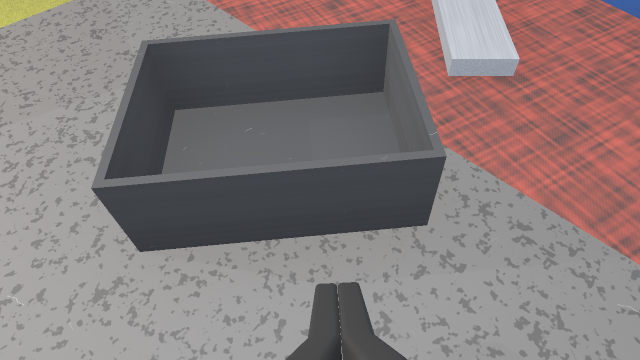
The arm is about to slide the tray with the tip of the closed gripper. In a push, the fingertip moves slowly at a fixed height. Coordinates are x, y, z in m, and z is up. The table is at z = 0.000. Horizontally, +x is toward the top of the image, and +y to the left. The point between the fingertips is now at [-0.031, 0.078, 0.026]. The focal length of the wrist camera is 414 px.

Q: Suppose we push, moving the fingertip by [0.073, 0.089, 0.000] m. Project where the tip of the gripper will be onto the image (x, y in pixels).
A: [151, 157]

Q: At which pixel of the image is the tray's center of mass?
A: [277, 136]

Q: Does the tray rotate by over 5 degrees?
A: Yes
